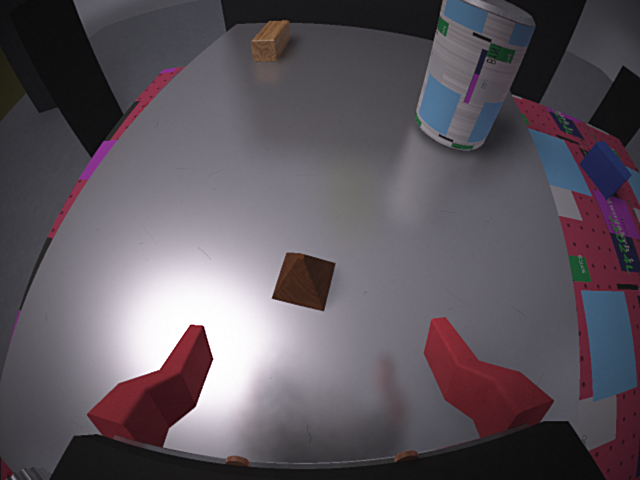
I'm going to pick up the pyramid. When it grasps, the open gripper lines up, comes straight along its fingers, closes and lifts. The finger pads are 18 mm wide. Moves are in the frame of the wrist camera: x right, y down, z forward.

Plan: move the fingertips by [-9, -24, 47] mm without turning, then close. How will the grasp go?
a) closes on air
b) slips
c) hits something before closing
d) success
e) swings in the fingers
d
